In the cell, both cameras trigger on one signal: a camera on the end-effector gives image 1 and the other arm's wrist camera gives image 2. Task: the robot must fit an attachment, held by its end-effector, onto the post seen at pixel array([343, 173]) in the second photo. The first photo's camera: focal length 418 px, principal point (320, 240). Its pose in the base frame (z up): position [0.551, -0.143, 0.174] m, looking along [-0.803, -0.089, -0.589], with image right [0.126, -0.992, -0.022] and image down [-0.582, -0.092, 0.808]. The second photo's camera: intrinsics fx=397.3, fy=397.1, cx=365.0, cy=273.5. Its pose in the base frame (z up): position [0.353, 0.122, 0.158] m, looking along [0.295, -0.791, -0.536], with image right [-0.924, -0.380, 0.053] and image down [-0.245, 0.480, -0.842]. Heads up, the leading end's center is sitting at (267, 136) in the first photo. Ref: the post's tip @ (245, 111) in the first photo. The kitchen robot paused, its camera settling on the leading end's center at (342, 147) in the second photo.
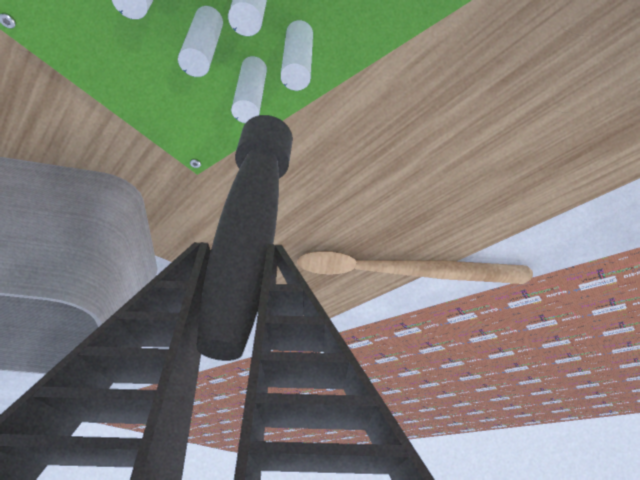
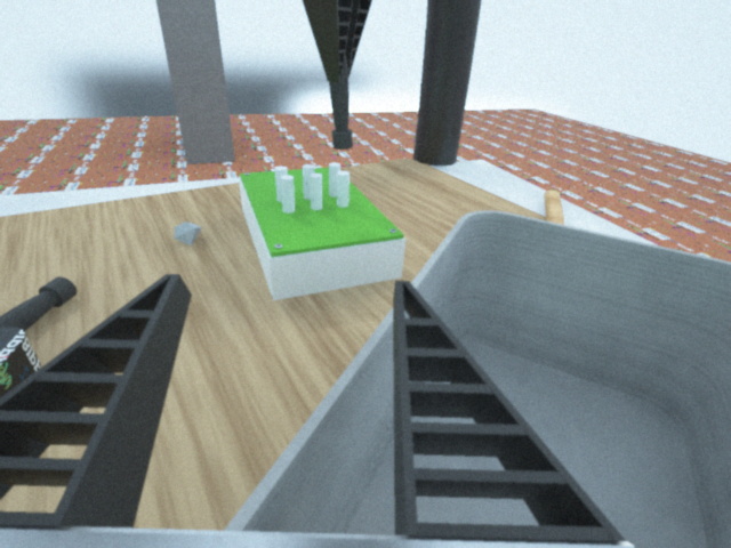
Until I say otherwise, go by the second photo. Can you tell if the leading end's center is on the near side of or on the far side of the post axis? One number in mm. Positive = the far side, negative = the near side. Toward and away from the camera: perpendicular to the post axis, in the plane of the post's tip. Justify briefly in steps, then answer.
The second photo: leading end at (342, 147), post at (343, 173)
The first photo: leading end at (267, 136), post at (245, 111)
Let g be the gap along the axis, d the offset away from the second photo's camera, and s the offset to the right in the second photo
s ≈ -0.9 mm
In the second photo it looks 17.8 mm out along the axis: 0.95 g + 0.32 d = 17.8
In the first photo it looks 7.2 mm across the axis (right is positive): 0.82 d + 0.57 s = 7.2
Solving: g = 15.6 mm, d = 9.4 mm
Answer: 9.4
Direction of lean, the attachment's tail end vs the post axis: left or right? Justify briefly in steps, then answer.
Leading end at (342, 147)
30 mm back along its center line: (340, 101)
If it were straight, that would be at (343, 101)
The difference has a component of 3.9 px left
At about 1.51 px/mm, that's 3.9 / 1.51 = 2.6 mm
Its tail end leans asin(2.6 / 30) = 5° that way, so its leading end points right
Answer: left
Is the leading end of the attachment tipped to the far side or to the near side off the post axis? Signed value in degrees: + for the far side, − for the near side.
0
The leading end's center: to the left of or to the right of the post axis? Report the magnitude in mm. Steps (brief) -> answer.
Leading end at (342, 147), post at (343, 173)
Gap along the axis ≈ 15.6 mm
Pushed straight on, it lands at (342, 168)
Its miss has a component of 1.2 px left
Scale that way ≈ 1.4 px/mm
Offset = 1.2 / 1.4 = 0.9 mm
Answer: 0.9 mm left
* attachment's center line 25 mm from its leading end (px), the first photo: (253, 198)
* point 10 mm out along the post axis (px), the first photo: (241, 133)
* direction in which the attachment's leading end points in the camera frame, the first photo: [0.05, -0.76, 0.65]
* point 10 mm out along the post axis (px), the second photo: (343, 159)
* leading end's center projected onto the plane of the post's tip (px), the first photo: (272, 102)
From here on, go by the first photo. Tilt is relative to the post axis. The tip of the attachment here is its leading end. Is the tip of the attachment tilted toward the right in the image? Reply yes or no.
yes
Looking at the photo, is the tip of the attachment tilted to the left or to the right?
To the right.
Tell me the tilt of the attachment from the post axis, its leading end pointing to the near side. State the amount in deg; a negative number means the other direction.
-4
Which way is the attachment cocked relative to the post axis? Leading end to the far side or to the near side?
far side
